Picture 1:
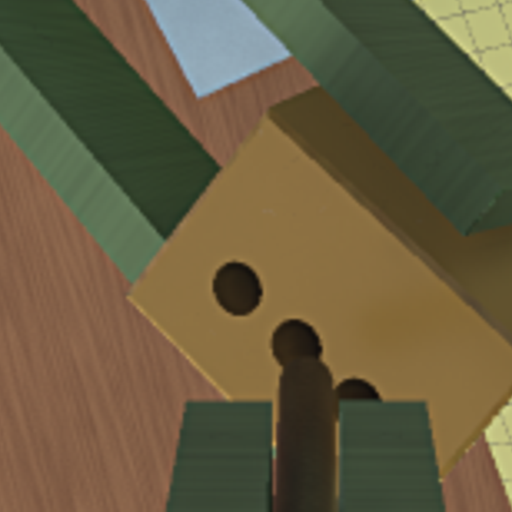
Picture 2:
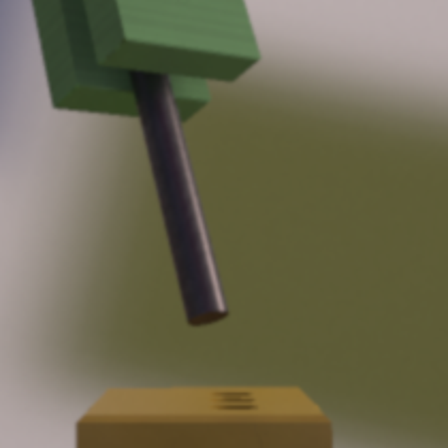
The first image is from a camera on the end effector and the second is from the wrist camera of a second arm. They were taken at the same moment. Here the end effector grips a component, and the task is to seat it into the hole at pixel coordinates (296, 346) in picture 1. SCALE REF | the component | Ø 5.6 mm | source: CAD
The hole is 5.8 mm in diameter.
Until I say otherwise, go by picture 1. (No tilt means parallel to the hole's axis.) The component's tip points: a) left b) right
a
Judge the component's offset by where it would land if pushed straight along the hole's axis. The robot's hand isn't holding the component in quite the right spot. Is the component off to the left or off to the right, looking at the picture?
It's off to the right.
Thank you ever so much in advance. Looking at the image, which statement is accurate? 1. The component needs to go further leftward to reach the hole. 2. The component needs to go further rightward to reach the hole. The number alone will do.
1
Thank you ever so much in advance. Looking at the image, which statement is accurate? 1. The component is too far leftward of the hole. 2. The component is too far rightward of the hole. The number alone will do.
2
